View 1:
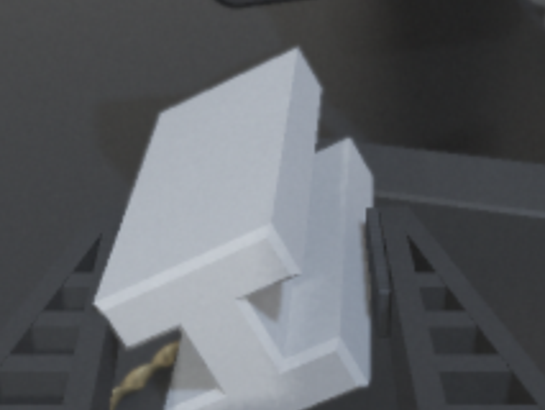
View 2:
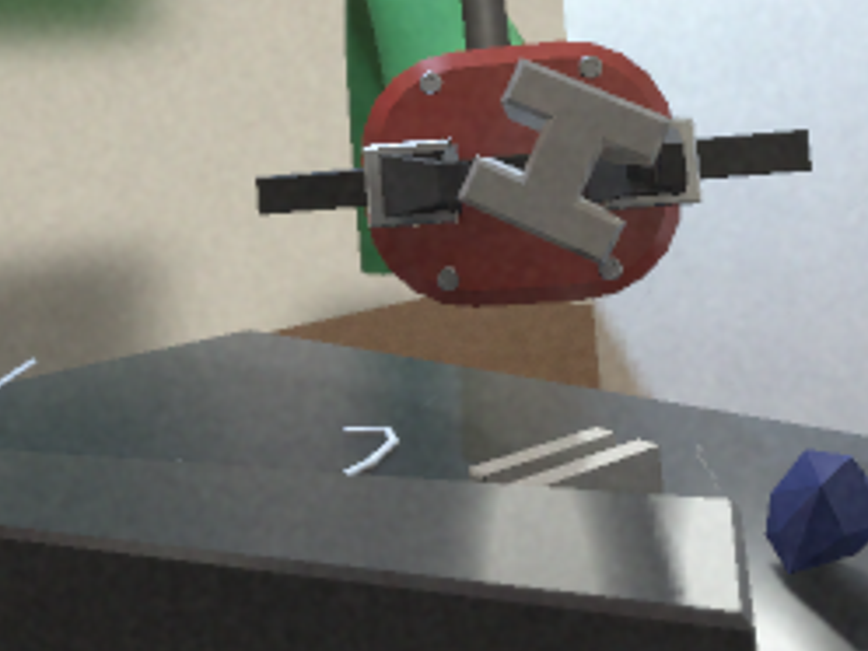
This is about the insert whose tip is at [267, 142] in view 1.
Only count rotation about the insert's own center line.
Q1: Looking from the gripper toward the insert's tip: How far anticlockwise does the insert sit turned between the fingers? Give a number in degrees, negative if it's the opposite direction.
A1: 29
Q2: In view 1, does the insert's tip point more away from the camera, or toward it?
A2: Away
